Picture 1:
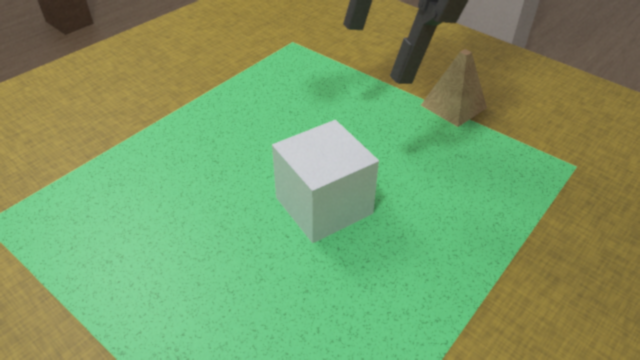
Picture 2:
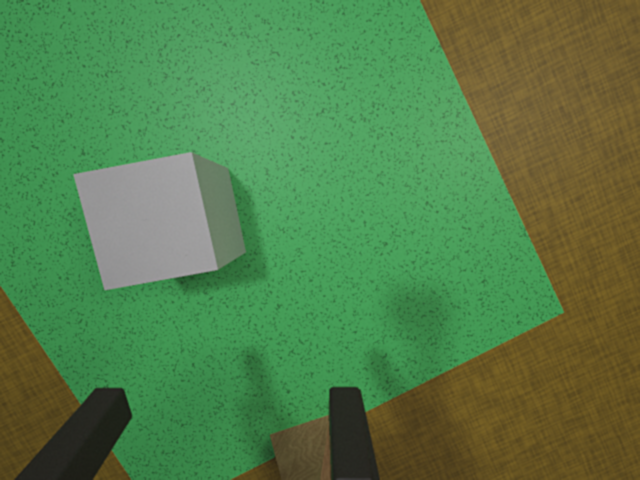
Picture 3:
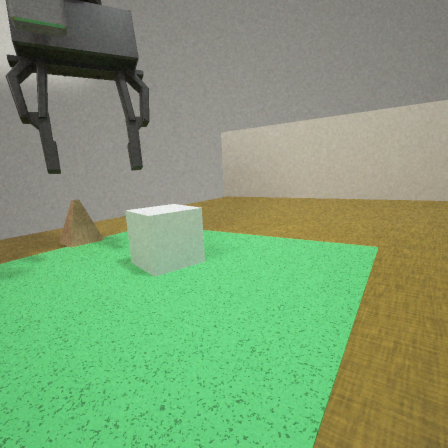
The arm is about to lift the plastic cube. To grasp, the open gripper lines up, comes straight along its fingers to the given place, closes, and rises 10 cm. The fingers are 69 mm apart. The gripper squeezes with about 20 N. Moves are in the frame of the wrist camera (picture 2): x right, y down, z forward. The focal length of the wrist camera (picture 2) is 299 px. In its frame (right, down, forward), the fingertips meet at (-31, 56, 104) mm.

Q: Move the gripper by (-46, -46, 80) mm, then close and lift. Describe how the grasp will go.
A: It's held firmly, and lifts cleanly.

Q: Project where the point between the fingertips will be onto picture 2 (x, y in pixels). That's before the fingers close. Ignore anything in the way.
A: (193, 257)

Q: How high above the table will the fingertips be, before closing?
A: 11 mm

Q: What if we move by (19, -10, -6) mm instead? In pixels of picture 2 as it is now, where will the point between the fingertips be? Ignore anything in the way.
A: (280, 381)

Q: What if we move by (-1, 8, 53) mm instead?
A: (257, 362)

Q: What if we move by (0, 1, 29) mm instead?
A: (249, 369)

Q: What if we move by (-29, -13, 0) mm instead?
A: (144, 365)

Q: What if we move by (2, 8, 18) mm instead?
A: (248, 397)

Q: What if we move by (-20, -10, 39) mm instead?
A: (212, 336)

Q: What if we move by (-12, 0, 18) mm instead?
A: (214, 378)

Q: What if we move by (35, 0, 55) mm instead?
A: (326, 345)
